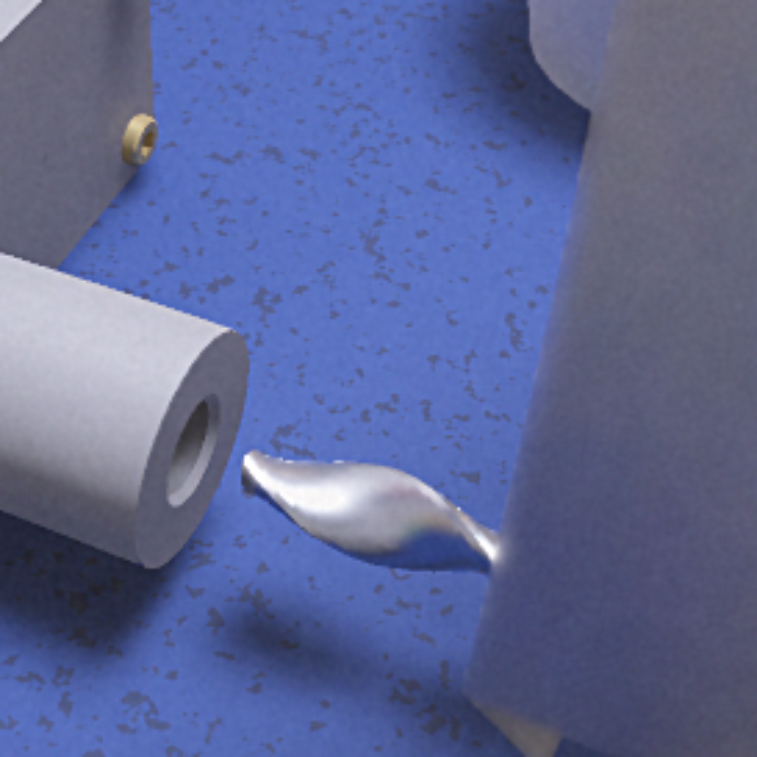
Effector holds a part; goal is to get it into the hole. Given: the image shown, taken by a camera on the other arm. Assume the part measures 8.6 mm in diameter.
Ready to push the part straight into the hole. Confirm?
Not yet. Tilt the part's tail end 2° toward the bottom of the picture, pivoting on its leading end. Then slide it straight in.
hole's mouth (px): [194, 450]
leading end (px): [253, 473]
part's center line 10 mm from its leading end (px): [358, 508]
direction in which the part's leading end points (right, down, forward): [-0.91, -0.34, 0.23]
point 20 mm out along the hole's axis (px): [400, 527]
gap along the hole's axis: 5.9 mm
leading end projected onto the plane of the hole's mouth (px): [194, 450]
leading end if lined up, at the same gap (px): [253, 472]
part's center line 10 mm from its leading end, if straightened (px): [357, 512]
